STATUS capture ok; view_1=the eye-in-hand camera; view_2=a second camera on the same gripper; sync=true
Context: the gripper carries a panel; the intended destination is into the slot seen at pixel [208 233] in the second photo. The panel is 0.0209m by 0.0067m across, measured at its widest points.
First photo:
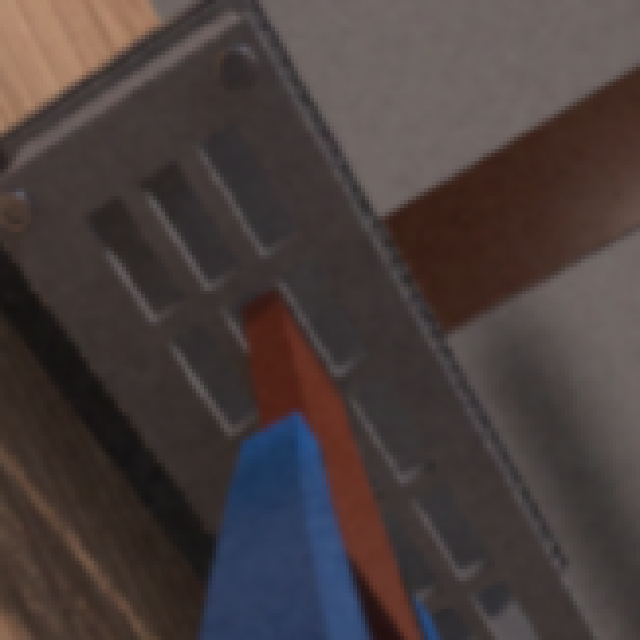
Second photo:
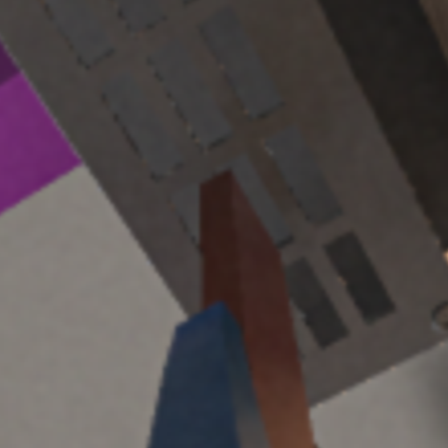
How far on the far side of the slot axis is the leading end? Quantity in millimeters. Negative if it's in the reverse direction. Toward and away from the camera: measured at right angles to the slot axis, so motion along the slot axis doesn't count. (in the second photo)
-2.9
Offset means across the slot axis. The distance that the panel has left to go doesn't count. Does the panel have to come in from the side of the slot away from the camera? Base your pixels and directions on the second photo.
No
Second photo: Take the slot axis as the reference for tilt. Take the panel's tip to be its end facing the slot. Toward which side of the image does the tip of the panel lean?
Right
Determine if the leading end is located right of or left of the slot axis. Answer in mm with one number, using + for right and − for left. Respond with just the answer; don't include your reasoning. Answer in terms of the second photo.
6.8
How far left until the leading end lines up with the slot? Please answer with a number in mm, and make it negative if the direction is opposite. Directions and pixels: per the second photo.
6.8
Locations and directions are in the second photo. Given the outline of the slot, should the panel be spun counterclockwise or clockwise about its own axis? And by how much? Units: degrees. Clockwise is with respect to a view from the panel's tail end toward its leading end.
0.0°
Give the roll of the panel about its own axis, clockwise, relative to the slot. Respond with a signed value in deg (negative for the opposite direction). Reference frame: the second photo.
0.0
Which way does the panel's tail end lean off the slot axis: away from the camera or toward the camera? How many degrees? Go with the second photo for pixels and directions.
Away, 1.6°
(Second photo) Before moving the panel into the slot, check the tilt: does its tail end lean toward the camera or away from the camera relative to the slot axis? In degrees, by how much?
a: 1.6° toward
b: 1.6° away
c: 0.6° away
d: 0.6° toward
b
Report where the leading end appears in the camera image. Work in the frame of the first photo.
(289, 347)
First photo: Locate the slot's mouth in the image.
(325, 318)
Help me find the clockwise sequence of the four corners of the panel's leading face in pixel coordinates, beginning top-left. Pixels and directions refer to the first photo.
(240, 307), (275, 286), (336, 386), (302, 405)
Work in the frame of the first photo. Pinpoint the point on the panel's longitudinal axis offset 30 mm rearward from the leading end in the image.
(307, 417)
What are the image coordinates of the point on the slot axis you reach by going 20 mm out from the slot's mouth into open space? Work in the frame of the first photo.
(336, 363)
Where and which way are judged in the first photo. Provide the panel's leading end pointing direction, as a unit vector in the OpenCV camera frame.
[-0.04, -0.48, 0.88]
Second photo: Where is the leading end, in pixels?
(240, 219)
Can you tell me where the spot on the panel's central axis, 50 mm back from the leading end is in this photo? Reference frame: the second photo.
(254, 344)
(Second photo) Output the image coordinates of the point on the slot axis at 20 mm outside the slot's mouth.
(212, 273)
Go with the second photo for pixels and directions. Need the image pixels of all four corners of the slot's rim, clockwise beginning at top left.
(165, 199), (196, 181), (248, 266), (219, 283)
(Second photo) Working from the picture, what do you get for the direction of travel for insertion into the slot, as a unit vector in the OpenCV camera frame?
[-0.01, -0.51, 0.86]
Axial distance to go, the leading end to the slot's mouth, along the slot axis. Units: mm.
3.1 mm
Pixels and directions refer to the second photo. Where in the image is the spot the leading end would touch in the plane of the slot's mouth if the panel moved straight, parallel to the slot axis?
(239, 214)
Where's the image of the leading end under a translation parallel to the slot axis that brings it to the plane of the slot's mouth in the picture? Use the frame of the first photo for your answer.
(288, 341)
